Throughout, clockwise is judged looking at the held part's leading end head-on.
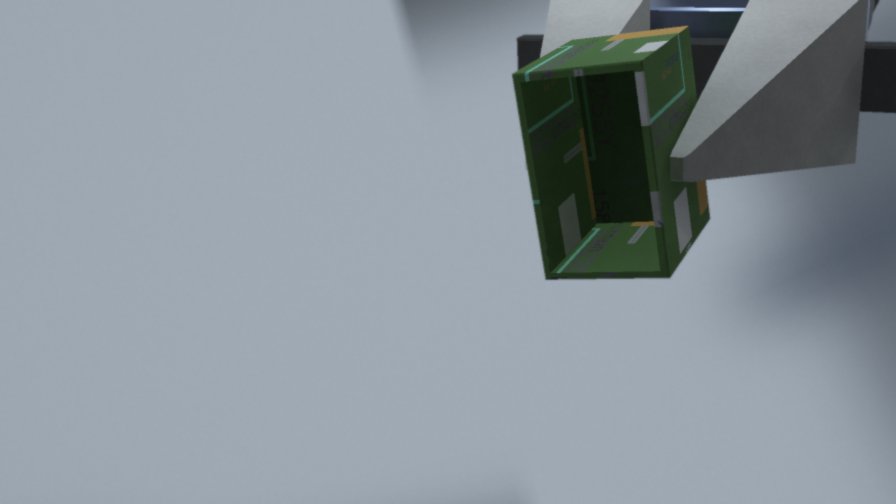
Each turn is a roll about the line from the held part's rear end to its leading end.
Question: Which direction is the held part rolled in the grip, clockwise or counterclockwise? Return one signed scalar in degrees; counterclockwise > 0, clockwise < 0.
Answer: 8
